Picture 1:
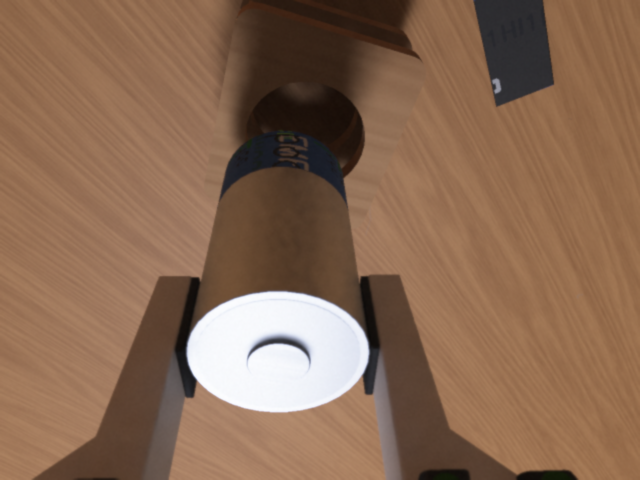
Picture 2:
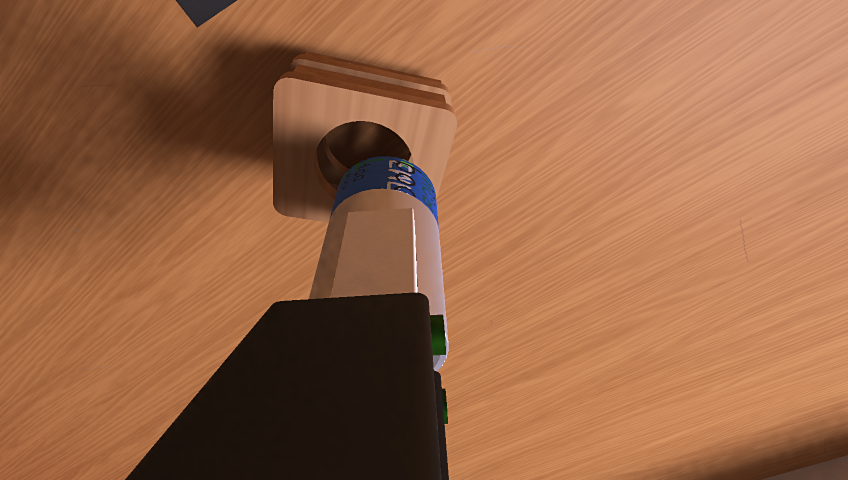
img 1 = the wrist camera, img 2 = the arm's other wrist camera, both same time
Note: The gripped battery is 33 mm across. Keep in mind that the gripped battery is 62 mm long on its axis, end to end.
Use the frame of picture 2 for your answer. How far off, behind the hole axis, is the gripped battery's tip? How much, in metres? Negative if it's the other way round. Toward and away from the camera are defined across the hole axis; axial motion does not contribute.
+0.0043

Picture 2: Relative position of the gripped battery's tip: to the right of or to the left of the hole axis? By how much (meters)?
0.0086 m right

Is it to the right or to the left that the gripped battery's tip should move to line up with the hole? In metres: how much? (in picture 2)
0.0086 m left

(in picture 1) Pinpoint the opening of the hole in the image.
(305, 140)

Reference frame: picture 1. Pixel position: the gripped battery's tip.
(284, 185)

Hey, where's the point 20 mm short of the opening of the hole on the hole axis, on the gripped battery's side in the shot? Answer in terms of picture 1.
(306, 176)

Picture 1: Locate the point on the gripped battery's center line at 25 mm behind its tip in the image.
(282, 239)

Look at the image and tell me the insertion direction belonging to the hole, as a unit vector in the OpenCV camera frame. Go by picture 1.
[-0.04, -0.62, 0.79]

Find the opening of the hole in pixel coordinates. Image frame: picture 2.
(364, 168)

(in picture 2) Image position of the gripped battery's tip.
(386, 200)

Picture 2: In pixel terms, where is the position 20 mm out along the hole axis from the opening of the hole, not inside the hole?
(359, 199)

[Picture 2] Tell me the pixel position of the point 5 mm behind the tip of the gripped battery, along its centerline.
(386, 208)

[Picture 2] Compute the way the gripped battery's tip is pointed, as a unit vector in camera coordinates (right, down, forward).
[-0.02, -0.62, 0.79]

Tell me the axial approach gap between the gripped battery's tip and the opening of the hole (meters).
0.0121

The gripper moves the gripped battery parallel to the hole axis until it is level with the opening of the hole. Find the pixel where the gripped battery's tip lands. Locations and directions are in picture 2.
(387, 182)

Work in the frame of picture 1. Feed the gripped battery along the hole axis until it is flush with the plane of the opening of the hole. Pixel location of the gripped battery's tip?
(285, 163)

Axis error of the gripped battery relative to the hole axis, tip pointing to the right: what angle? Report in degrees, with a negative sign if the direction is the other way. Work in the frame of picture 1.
0
